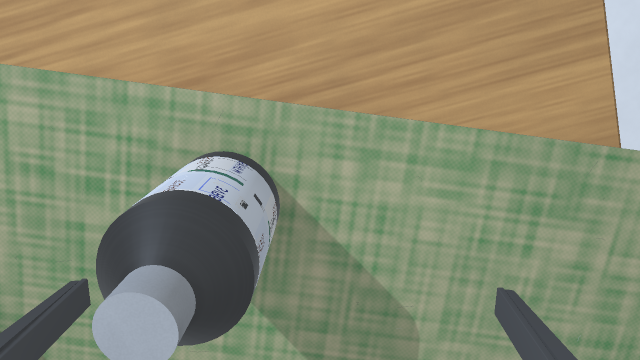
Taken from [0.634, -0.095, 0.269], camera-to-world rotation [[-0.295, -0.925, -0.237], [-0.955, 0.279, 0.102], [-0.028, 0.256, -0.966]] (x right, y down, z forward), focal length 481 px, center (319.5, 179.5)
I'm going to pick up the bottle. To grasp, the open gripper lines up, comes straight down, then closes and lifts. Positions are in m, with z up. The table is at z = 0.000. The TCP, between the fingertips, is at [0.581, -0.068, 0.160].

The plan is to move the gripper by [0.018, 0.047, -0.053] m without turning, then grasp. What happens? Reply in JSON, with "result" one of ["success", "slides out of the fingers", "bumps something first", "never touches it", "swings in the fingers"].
{"result": "never touches it"}

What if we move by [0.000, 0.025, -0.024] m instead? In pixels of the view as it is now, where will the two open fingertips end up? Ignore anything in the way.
[53, 274] and [385, 281]

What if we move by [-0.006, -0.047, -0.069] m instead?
[294, 188] and [562, 192]

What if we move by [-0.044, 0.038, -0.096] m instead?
[155, 294] and [369, 299]

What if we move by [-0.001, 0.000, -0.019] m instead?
[123, 263] and [474, 270]

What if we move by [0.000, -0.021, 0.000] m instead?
[166, 269] and [581, 278]
